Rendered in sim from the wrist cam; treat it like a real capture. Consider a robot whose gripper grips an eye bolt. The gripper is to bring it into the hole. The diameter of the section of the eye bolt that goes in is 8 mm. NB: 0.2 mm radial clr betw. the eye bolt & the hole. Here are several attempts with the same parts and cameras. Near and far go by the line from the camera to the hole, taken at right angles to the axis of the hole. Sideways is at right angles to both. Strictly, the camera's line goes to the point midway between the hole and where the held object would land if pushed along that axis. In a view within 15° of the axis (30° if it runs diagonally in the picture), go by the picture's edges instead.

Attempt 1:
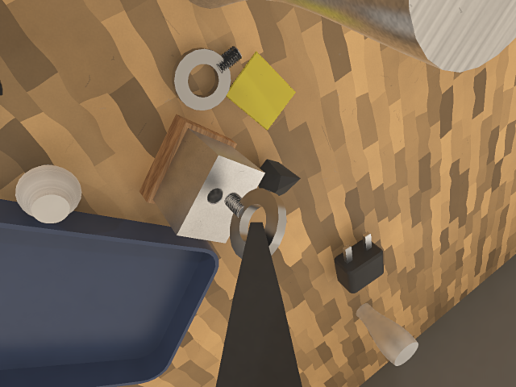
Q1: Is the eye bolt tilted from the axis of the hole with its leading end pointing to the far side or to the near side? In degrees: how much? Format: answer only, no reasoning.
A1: far side, 5°
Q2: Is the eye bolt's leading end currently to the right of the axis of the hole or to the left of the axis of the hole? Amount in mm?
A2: right, 5 mm
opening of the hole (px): (215, 196)

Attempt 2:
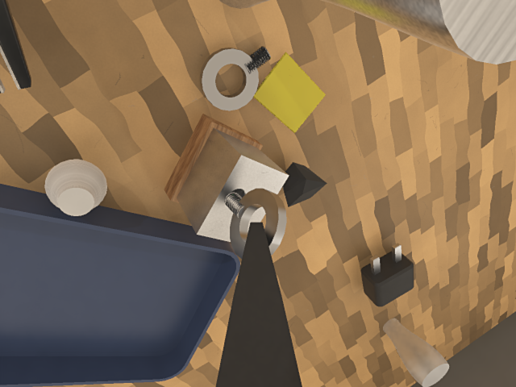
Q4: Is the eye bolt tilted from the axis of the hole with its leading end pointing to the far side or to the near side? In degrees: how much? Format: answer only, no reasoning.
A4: far side, 2°
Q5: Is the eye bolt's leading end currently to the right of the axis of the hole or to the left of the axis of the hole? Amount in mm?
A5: left, 3 mm
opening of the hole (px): (237, 196)

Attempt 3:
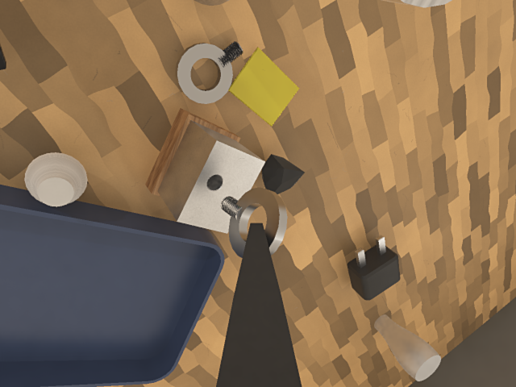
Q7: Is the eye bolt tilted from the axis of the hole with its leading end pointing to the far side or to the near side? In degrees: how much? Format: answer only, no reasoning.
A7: 0°
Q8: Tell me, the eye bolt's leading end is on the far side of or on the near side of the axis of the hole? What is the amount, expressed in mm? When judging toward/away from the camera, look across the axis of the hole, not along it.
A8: far side, 5 mm
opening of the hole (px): (215, 183)

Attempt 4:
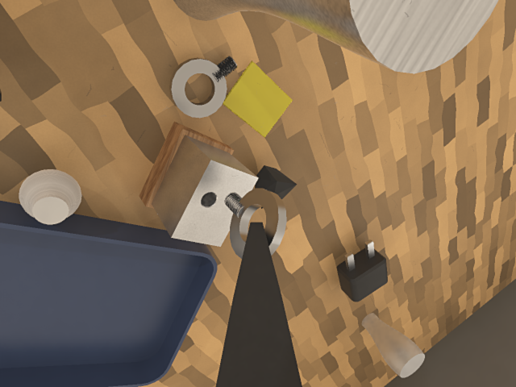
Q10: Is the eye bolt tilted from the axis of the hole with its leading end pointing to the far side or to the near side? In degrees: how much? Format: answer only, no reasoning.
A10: far side, 3°
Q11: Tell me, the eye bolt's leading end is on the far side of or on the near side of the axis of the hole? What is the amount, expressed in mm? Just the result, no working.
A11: near side, 1 mm
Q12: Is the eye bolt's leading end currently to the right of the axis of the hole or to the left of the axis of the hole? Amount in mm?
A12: right, 8 mm
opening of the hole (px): (209, 200)

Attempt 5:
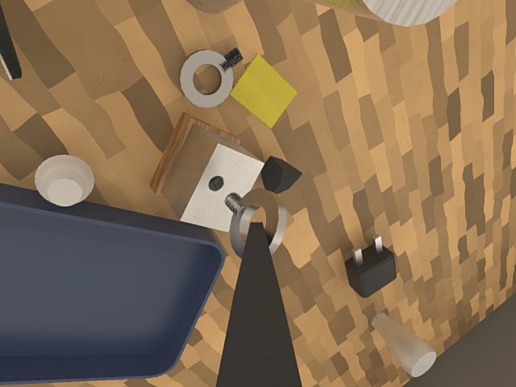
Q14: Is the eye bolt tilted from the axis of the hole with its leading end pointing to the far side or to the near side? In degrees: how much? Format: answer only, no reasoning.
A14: 0°
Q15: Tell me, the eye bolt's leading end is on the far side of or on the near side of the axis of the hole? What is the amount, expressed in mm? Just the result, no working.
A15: 0 mm
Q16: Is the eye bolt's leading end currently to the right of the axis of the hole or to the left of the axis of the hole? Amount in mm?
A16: 0 mm
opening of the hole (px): (216, 183)

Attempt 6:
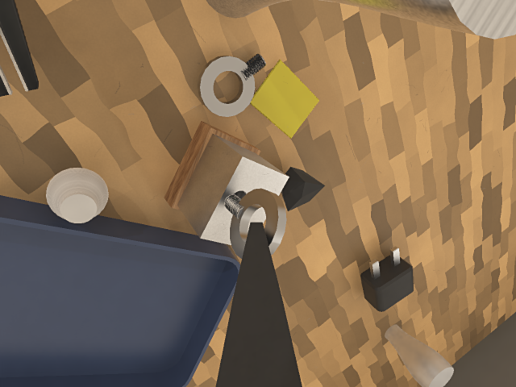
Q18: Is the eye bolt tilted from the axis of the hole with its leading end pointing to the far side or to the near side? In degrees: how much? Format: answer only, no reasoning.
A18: far side, 1°
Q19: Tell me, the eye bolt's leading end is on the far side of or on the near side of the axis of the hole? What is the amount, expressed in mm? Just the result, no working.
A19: near side, 3 mm
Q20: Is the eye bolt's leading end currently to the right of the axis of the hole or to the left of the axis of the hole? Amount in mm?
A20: left, 4 mm
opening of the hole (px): (239, 199)

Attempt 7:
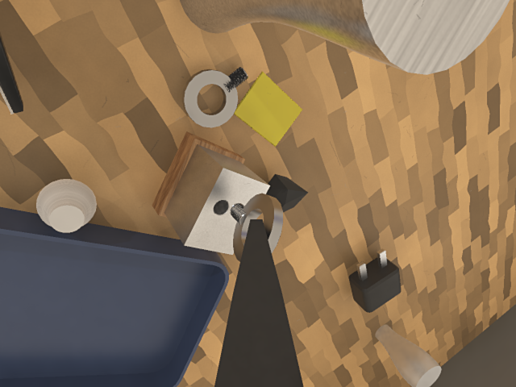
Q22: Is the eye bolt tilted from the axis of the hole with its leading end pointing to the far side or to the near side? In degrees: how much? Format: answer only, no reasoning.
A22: far side, 12°
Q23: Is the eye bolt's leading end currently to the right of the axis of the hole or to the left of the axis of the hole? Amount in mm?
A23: right, 5 mm
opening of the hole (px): (221, 207)
